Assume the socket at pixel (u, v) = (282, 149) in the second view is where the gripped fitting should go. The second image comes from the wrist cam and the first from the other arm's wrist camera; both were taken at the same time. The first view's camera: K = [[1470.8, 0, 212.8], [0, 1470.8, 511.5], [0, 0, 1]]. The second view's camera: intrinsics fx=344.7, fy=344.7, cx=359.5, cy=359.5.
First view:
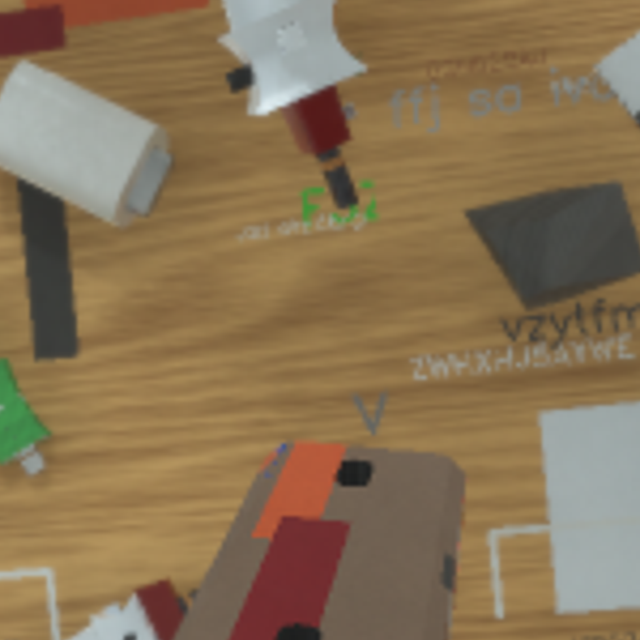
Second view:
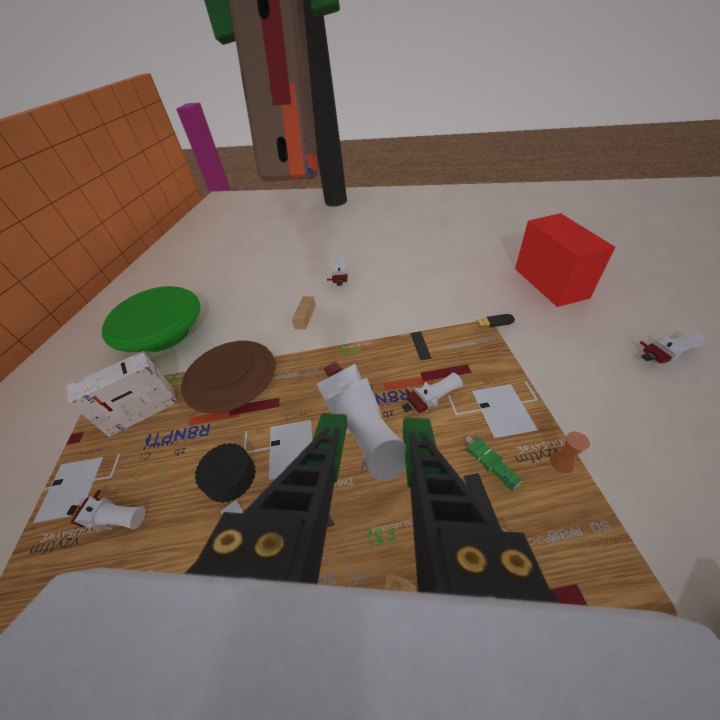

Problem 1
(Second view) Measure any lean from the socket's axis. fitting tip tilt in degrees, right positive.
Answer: -24

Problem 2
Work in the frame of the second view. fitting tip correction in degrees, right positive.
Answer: 24

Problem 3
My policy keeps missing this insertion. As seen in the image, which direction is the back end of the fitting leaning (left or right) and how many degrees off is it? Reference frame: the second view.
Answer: Right, 24 degrees

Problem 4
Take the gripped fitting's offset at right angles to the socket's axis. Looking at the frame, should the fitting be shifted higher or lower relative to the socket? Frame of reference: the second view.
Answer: Higher

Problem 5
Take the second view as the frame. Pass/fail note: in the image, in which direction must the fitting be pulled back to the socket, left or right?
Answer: Left

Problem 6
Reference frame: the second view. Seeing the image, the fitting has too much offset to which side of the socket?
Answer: The right

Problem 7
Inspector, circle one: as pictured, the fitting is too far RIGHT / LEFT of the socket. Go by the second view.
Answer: Right

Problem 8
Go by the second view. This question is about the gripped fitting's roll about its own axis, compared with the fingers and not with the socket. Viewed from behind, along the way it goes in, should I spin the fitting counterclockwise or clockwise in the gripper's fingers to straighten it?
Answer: clockwise

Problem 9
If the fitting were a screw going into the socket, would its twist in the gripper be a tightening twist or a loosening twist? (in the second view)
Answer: It would be a loosening twist of 21 degrees.

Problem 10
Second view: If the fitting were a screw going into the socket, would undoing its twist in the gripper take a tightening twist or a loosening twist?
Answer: It would take a tightening twist of 21 degrees.

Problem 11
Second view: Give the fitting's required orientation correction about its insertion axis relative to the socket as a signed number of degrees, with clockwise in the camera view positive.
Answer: 17°
